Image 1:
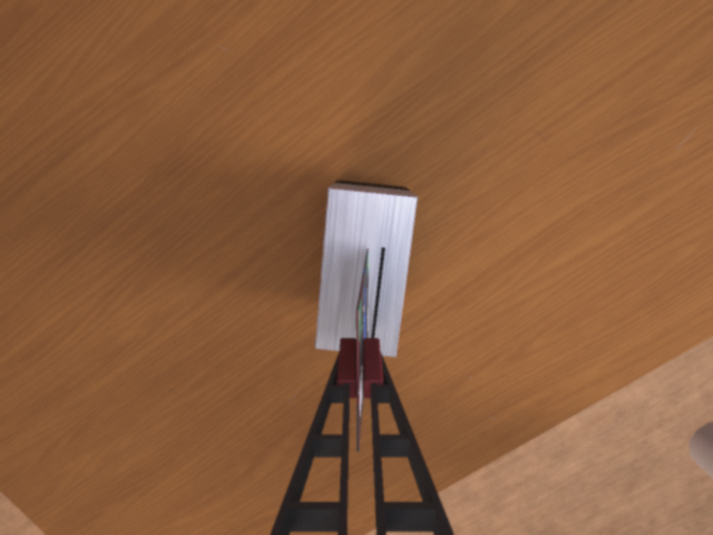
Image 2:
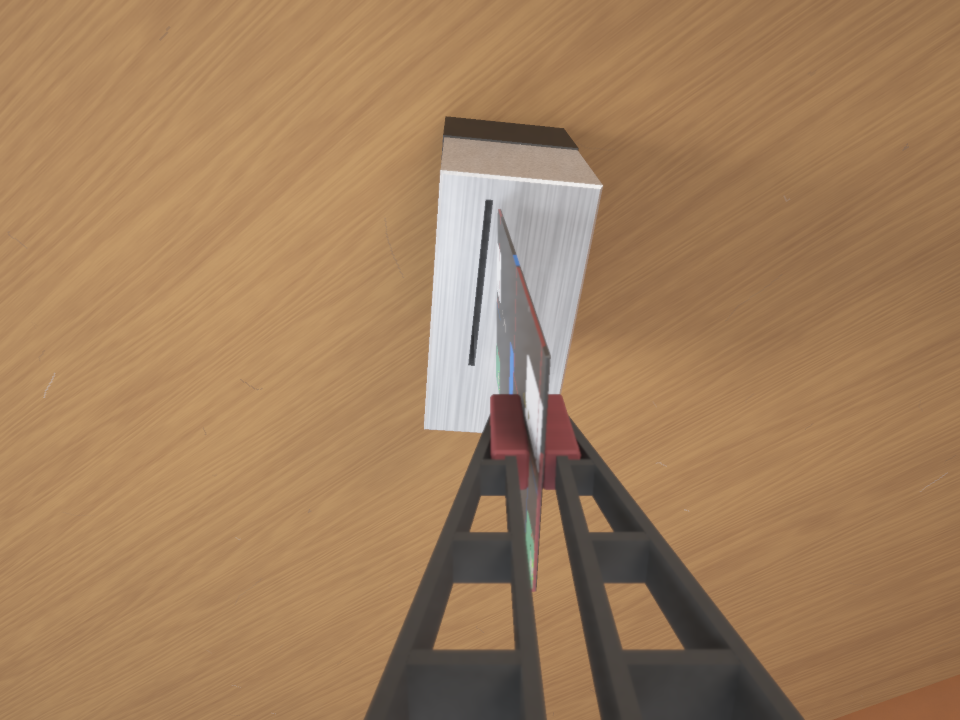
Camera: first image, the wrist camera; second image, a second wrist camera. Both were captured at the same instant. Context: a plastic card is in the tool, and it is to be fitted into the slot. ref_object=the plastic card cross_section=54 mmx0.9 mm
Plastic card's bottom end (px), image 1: [367, 297]
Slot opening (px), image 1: [377, 297]
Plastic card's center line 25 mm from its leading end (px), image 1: [365, 315]
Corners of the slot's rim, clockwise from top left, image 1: [381, 247], [385, 247], [374, 344], [370, 343]
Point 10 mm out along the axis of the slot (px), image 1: [378, 302]
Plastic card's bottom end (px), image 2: [498, 297]
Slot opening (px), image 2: [479, 288]
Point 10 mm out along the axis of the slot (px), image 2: [480, 303]
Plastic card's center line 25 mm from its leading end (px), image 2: [506, 335]
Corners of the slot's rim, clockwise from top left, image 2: [485, 199], [493, 200], [474, 365], [468, 365]
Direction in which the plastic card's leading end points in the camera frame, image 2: [-0.06, -0.49, 0.87]
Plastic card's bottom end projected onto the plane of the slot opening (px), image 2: [497, 291]
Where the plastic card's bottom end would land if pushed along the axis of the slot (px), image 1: [367, 295]

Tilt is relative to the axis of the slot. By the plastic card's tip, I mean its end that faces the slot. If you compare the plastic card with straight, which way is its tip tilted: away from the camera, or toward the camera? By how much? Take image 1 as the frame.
Toward the camera, 2 degrees

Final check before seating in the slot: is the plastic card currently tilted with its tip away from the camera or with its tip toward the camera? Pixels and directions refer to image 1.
It is tilted with its tip 2° toward the camera.

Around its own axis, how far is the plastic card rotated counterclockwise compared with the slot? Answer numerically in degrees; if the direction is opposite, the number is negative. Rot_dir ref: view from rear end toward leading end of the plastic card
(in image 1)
6

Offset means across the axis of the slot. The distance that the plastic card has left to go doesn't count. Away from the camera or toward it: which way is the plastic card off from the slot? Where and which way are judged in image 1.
toward

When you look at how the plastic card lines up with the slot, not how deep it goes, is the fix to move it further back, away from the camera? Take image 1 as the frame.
Yes

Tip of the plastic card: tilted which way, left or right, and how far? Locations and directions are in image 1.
2° to the right

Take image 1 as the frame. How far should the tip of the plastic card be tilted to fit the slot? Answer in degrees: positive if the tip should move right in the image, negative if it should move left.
-2°
